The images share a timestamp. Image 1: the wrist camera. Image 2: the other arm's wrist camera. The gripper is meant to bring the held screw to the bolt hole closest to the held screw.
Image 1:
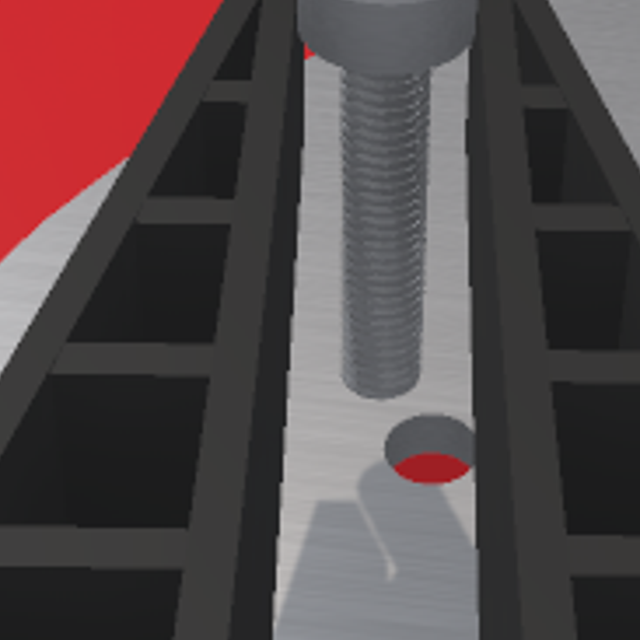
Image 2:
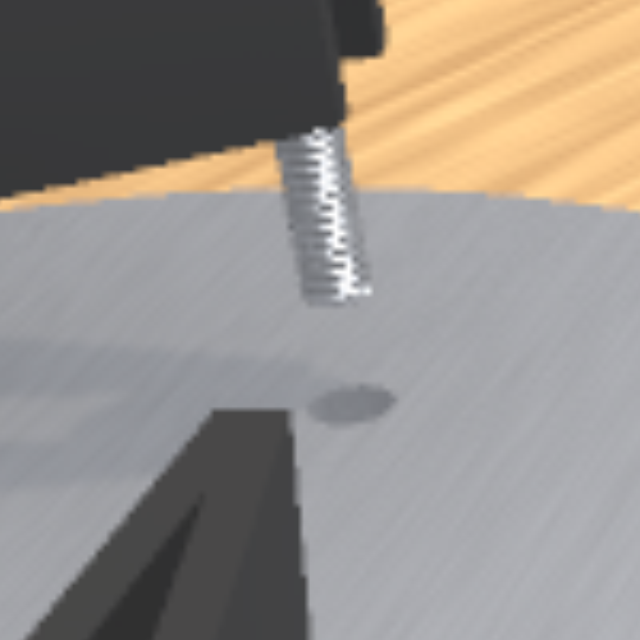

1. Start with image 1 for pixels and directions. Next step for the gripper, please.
Shift the held screw 3.7 mm right and 0.7 mm away from the camera. Then push it straight in.
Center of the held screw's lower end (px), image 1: [380, 373]
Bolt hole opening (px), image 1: [431, 448]
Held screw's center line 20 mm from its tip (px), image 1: [384, 156]
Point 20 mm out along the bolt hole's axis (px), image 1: [431, 246]
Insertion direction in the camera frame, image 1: [0.01, 0.81, 0.59]
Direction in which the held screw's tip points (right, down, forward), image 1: [-0.02, 0.80, 0.59]
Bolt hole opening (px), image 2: [351, 405]
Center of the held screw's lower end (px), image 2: [337, 292]
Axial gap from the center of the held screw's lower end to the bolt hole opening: 8.6 mm
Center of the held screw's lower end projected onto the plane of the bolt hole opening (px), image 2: [354, 385]
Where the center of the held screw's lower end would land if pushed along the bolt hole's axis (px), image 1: [382, 455]
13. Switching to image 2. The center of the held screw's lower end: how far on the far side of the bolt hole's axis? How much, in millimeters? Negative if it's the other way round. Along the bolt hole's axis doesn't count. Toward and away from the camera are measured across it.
3.8
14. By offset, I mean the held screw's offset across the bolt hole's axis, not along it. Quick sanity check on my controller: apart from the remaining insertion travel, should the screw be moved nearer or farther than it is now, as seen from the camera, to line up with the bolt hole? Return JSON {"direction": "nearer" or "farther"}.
{"direction": "nearer"}
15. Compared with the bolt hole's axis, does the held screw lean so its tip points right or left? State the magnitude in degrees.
1° right
